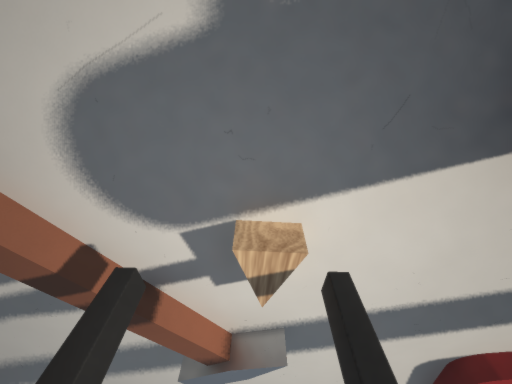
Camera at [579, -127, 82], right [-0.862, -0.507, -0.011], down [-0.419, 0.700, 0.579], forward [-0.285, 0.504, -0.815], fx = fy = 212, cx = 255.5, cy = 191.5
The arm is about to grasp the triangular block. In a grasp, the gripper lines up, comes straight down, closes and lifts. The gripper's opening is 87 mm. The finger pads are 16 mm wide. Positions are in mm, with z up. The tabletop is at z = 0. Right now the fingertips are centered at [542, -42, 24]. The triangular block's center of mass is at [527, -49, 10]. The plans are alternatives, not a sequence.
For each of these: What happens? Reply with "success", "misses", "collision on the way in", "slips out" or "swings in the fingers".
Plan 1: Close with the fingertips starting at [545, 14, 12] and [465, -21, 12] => misses
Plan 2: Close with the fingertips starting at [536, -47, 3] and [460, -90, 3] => collision on the way in
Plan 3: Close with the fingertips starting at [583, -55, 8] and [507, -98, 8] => misses
